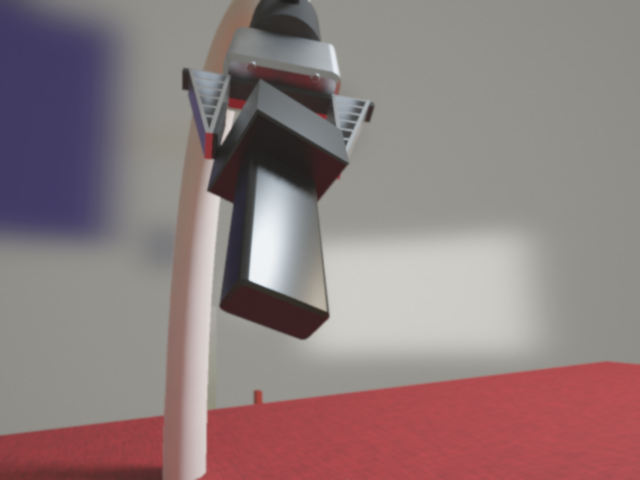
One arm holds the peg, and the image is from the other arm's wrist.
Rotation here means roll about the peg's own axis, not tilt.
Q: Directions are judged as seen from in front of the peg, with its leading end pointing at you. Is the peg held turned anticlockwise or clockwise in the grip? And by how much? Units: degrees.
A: 23.1° clockwise

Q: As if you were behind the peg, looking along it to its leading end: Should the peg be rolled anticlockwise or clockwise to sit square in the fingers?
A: clockwise
